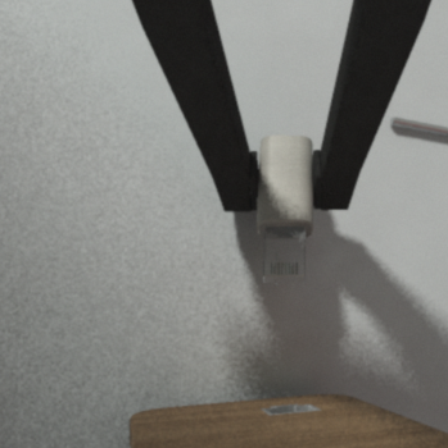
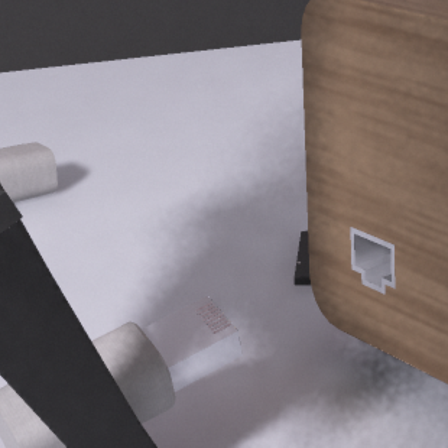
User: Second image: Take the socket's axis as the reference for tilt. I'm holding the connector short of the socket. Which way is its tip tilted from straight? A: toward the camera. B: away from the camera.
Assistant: A

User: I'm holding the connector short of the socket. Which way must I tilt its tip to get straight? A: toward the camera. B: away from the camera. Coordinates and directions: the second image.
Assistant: B

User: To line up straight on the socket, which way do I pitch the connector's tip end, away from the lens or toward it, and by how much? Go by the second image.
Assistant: Away from the lens, 13°

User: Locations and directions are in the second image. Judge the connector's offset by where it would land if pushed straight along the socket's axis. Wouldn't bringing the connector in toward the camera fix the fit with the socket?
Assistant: Yes

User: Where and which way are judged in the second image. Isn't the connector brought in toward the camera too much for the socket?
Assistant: No

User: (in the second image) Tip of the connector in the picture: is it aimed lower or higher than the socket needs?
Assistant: higher

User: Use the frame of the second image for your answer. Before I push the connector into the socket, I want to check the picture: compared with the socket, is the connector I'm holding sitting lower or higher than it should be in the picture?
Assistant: lower

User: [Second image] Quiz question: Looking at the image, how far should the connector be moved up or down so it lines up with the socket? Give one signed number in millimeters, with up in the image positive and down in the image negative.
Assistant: +3.6 mm
